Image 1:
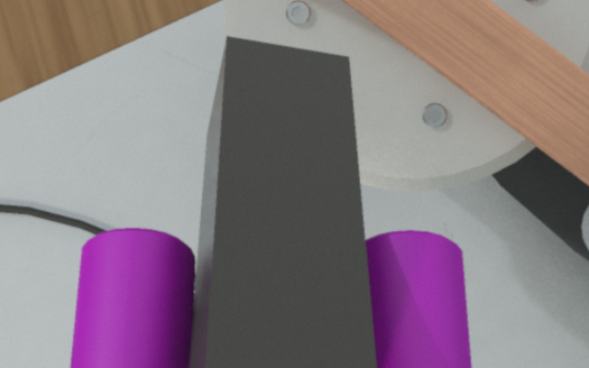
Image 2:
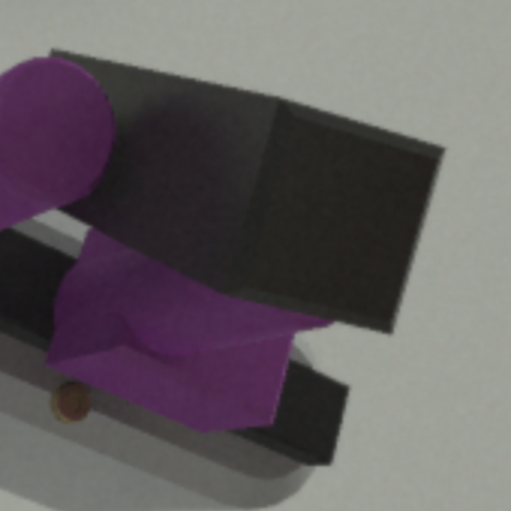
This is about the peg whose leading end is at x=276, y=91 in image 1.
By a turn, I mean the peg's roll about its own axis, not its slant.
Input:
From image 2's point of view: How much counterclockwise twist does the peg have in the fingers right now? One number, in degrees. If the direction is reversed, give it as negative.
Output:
11
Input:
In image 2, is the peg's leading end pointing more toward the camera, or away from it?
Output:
Toward
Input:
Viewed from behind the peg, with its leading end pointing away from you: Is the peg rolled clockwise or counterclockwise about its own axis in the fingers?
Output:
Clockwise
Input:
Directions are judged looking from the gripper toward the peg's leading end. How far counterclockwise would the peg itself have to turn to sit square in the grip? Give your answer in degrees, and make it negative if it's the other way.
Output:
11
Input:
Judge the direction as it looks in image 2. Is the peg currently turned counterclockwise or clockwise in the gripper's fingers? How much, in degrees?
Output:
Counterclockwise, 11 degrees
